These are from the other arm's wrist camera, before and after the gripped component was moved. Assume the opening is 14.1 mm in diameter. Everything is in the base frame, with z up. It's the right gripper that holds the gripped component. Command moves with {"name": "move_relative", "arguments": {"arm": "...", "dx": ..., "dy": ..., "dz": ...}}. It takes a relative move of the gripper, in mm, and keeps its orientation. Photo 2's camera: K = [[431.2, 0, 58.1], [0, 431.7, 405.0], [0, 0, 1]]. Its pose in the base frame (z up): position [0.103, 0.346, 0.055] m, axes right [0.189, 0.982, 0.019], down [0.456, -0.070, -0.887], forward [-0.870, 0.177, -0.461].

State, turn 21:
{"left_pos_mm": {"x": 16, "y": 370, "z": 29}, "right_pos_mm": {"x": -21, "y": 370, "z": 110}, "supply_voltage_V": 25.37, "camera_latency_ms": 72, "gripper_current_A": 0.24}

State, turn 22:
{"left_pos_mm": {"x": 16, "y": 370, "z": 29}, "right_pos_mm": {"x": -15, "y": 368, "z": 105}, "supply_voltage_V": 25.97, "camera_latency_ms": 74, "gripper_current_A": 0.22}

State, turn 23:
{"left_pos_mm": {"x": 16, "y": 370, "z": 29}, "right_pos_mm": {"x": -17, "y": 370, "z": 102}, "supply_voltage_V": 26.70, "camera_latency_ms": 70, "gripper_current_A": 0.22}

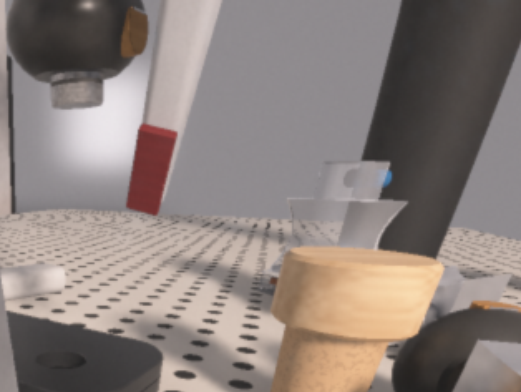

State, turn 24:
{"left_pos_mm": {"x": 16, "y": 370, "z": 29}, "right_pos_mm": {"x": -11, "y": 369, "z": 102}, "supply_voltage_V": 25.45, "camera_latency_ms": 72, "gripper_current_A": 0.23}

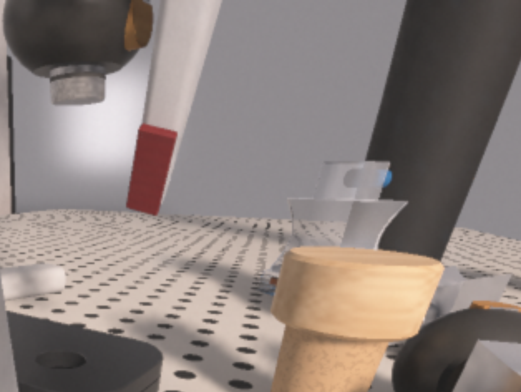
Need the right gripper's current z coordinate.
102 mm
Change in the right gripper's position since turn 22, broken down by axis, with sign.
{"x": 4, "y": 1, "z": -3}
